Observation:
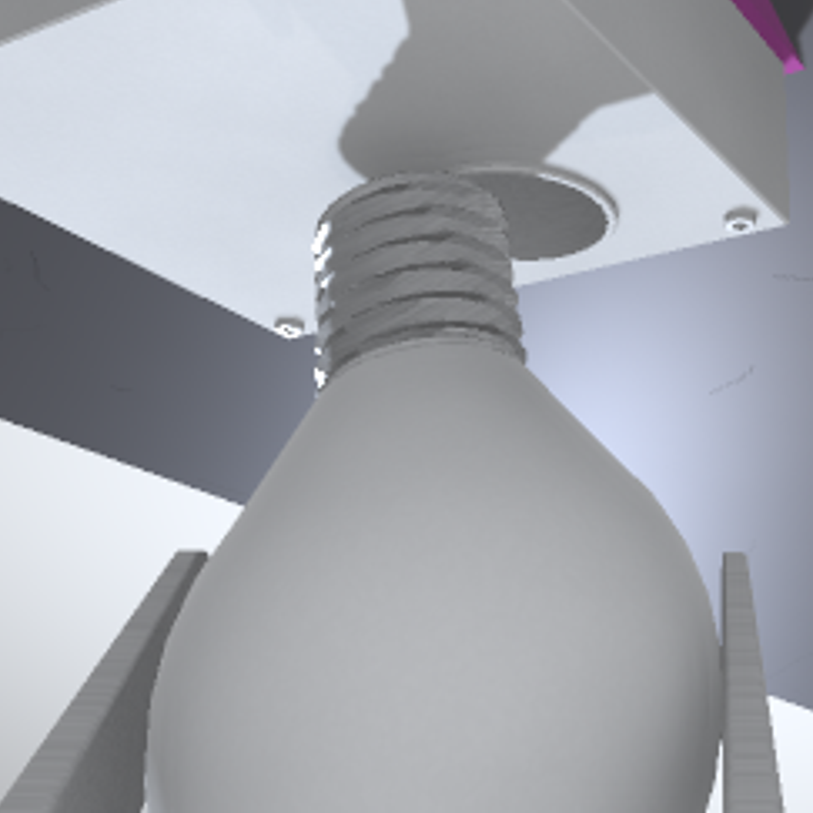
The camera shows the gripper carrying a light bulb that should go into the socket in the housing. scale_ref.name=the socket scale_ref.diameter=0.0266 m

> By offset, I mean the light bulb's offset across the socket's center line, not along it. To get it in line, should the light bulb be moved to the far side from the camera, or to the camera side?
To the far side from the camera, 4.2 mm.
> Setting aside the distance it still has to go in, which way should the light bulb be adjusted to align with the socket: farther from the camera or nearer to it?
Farther
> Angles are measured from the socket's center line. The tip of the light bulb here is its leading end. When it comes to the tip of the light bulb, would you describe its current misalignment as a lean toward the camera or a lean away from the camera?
Away
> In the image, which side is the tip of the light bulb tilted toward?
Left
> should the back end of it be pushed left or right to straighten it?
left
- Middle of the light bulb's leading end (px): [411, 223]
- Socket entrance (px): [515, 219]
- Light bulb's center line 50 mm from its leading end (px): [441, 603]
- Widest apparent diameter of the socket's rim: 187 px
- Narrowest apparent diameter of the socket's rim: 85 px
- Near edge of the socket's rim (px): [524, 175]
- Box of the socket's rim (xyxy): [421, 174, 607, 260]
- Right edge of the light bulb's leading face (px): [498, 218]
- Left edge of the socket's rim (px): [421, 209]
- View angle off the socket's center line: 63°
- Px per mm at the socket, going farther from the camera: 3.2
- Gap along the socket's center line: 4.4 mm
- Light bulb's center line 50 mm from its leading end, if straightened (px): [342, 628]
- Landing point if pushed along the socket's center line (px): [416, 195]
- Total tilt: 15°
